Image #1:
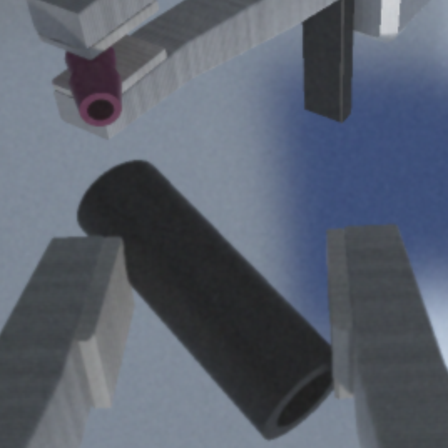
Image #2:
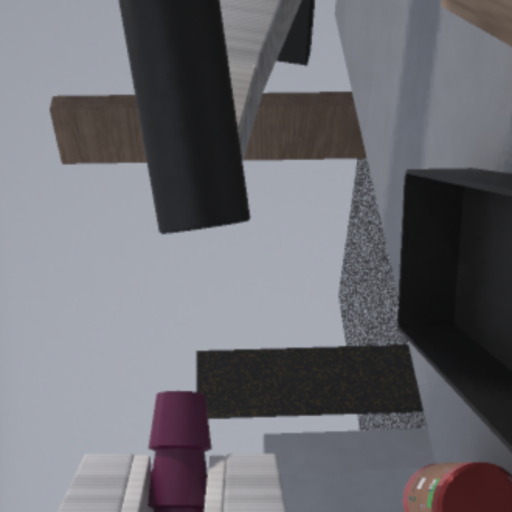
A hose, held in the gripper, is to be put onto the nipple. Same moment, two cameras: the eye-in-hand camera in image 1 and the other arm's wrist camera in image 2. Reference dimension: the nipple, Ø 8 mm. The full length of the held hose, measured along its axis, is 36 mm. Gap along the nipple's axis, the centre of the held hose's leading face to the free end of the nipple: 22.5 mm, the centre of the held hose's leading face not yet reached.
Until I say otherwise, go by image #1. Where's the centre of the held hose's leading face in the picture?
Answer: (117, 196)

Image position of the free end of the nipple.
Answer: (100, 110)

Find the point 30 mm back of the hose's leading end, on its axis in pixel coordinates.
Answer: (268, 358)

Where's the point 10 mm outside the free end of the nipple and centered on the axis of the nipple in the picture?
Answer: (108, 152)

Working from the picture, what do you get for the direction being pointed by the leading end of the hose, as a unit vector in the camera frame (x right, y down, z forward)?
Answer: [-0.67, -0.61, 0.43]

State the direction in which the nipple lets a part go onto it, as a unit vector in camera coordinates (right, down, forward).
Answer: [-0.29, -0.67, 0.68]

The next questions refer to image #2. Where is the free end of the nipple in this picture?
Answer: (181, 395)

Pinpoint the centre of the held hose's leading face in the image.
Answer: (205, 227)

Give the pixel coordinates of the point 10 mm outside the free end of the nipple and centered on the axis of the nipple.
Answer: (182, 319)

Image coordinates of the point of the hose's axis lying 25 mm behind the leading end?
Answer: (172, 19)

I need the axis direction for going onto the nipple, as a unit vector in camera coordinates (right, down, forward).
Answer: [0.00, 0.99, -0.15]

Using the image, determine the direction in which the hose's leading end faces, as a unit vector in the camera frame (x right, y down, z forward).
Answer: [0.14, 0.95, 0.28]

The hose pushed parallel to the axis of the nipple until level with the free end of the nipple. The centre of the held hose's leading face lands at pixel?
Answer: (203, 395)

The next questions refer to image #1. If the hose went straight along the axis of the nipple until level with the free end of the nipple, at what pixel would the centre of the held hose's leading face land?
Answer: (97, 94)

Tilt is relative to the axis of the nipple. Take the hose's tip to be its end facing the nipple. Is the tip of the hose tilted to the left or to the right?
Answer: The tip is tilted to the left.

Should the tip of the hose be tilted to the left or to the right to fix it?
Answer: The tip should be tilted to the right.

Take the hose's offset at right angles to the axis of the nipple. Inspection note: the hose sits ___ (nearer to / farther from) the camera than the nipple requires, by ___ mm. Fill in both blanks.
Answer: Nearer to, 3 mm

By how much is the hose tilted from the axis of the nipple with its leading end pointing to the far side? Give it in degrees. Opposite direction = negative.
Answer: -7.9

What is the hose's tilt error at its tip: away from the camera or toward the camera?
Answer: The tip is off by 7.9° toward the camera.

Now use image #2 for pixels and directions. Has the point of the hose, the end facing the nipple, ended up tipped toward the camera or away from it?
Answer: Away from it

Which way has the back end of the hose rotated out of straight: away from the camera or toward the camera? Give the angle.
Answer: Toward the camera, 24.4°
